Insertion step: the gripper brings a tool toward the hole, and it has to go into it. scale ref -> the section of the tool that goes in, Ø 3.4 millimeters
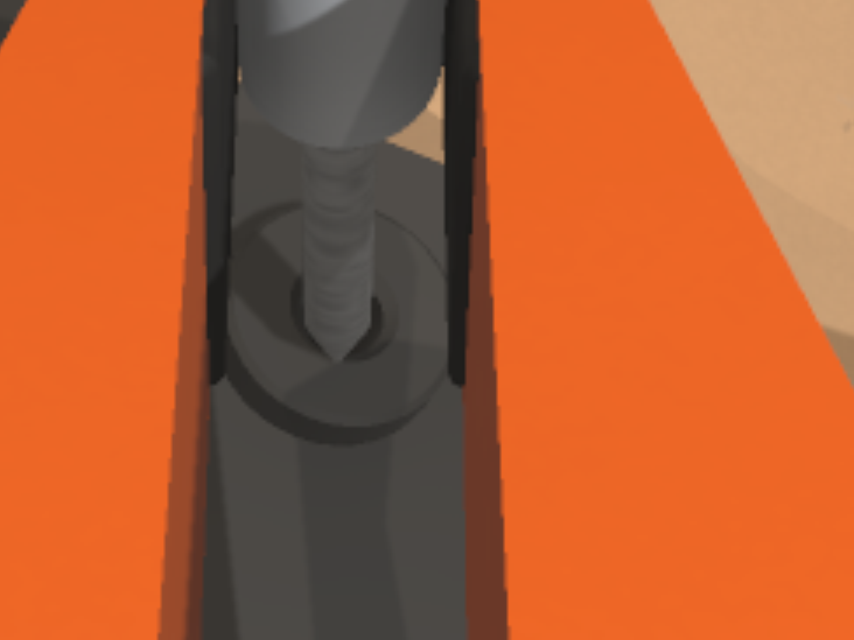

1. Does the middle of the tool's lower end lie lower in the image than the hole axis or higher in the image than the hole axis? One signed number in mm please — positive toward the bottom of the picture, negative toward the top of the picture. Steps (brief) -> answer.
Tip at (336, 358), hole at (344, 309)
Gap along the axis ≈ 0.2 mm
Pushed straight in, it lands at (335, 359)
Its miss has a component of 52.0 px toward the bottom of the picture
Scale that way ≈ 17.85 px/mm
Offset = 52.0 / 17.85 = 2.9 mm
Answer: 2.9
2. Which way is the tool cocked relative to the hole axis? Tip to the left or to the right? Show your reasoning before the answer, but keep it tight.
Tip at (336, 358)
30 mm back along its center line: (340, 68)
If it were straight, that would be at (531, 95)
The difference has a component of 184.7 px to the left
At about 21.96 px/mm, that's 184.7 / 21.96 = 8.4 mm
Its back end leans asin(8.4 / 30) = 16° that way, so its tip points to the right
Answer: Right
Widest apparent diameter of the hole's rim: 88 px
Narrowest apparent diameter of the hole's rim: 77 px
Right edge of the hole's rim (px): (387, 314)
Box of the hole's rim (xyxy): [302, 268, 386, 349]
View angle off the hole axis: 29 deg
